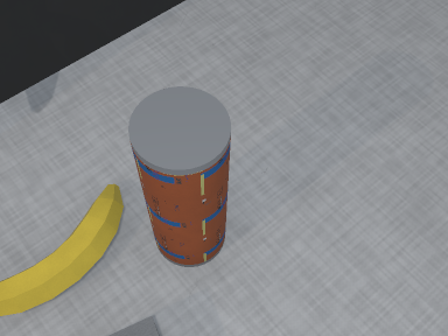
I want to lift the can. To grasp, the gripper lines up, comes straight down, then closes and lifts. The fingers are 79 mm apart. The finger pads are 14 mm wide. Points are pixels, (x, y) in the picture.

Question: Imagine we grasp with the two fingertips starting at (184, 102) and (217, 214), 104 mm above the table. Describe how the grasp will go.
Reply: It's held firmly, and lifts cleanly.
